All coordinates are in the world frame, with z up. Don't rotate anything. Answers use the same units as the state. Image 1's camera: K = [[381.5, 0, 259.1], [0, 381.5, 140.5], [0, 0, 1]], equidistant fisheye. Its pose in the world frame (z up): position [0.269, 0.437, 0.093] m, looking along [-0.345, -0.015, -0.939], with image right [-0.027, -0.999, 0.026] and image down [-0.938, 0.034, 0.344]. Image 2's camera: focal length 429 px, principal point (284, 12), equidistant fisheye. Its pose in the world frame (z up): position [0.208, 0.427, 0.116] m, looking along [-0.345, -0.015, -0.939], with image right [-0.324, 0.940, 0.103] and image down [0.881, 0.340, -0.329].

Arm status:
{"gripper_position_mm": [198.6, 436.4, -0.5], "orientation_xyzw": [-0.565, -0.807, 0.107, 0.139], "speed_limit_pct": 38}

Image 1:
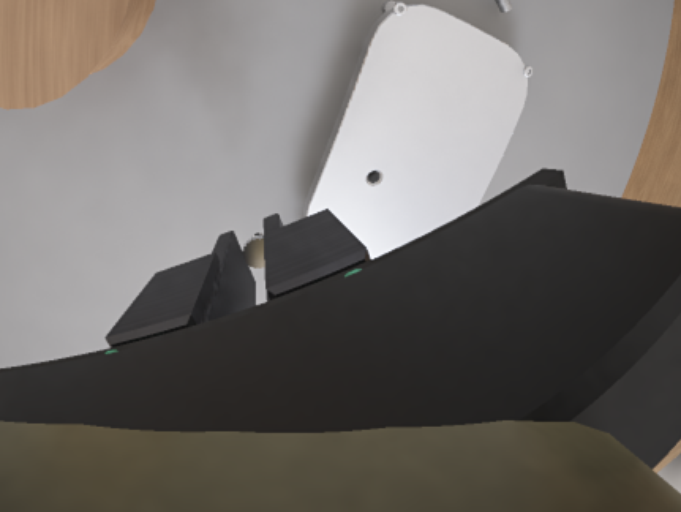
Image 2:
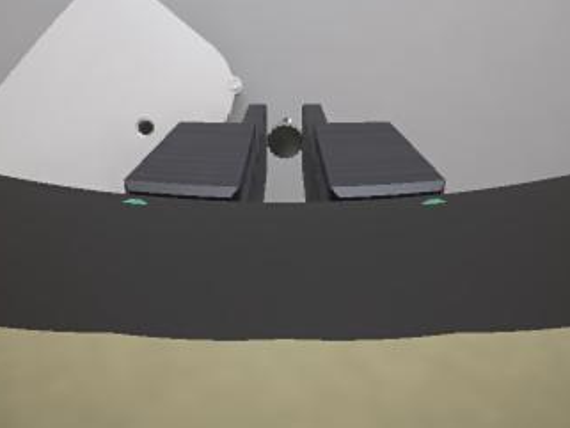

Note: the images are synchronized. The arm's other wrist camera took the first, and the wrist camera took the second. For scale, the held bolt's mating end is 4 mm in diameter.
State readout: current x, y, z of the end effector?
[198.6, 436.4, -0.5]
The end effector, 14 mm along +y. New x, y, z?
[198.6, 450.4, -0.5]
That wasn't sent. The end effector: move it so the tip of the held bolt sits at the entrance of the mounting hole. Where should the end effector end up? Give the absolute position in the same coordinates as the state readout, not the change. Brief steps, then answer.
Now at [198.6, 436.4, -0.5]
Move by [16.6, -41.6, -8.7]
x: 198.6 + 16.6 = 215.2
y: 436.4 - 41.6 = 394.8
z: -0.5 - 8.7 = -9.2
So: [215.2, 394.8, -9.2]
